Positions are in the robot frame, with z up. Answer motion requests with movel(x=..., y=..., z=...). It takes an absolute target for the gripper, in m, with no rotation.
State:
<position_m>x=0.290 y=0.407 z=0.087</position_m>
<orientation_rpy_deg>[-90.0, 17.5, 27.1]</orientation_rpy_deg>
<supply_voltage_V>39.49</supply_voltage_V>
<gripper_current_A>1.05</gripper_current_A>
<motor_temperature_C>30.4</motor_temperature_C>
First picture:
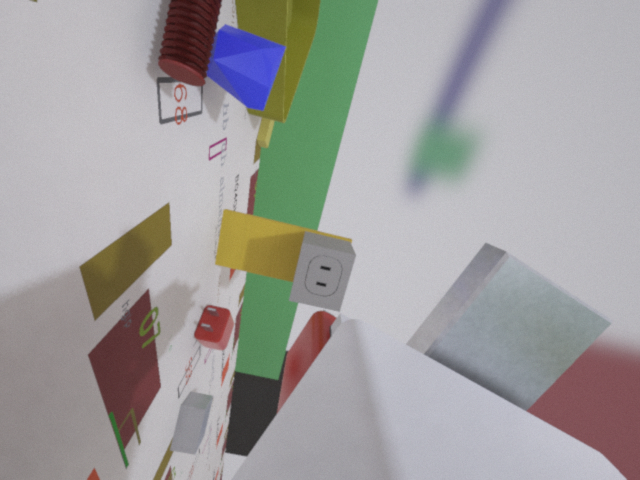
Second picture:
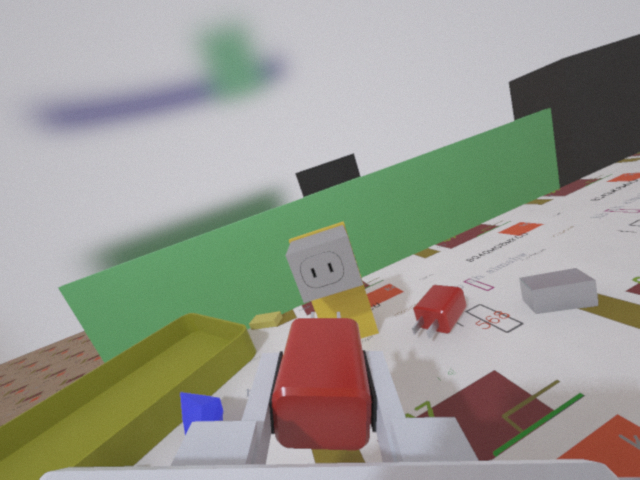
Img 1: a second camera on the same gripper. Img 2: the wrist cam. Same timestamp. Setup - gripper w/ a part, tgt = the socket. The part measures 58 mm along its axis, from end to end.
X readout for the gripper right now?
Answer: 0.290 m

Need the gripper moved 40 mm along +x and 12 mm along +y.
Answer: movel(x=0.330, y=0.419, z=0.087)
